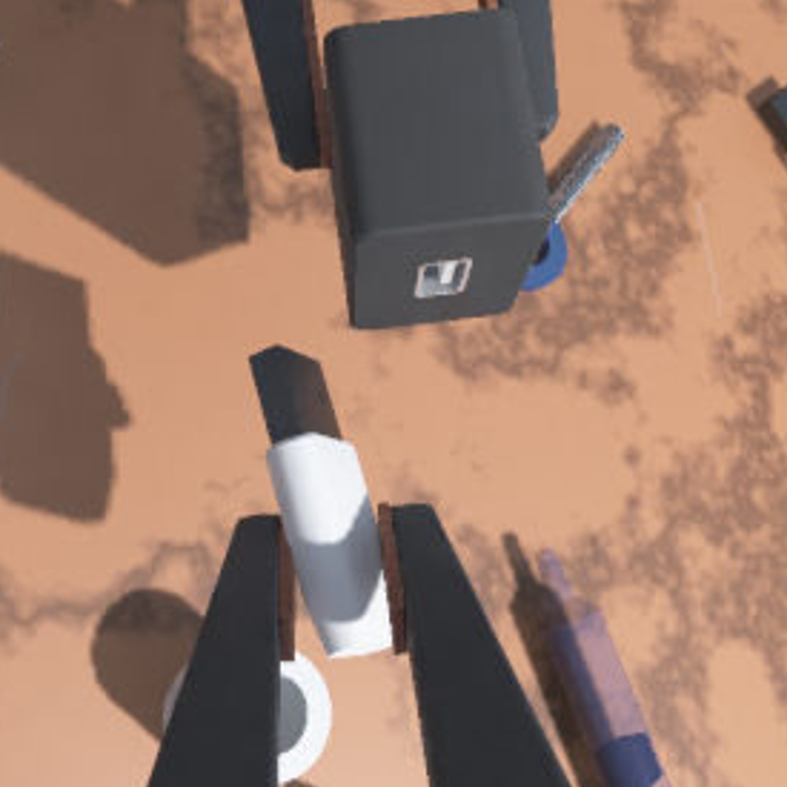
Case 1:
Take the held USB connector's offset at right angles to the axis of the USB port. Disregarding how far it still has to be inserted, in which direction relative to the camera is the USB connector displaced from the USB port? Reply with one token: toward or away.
away

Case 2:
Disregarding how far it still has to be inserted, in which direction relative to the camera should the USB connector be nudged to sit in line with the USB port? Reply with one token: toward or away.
toward

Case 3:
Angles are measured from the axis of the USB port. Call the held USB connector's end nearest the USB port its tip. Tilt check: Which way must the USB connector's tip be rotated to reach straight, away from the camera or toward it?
The tip must be rotated 5° toward the camera.

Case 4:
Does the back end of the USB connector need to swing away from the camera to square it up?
Yes

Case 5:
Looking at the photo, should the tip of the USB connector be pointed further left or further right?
It should be pointed further right.

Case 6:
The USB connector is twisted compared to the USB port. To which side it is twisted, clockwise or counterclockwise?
Counterclockwise

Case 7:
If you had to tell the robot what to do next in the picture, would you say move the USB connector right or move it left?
I'd say move it right.

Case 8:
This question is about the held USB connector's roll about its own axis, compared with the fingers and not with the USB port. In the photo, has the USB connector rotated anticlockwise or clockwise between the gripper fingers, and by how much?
It has rotated 25° anticlockwise between the fingers.
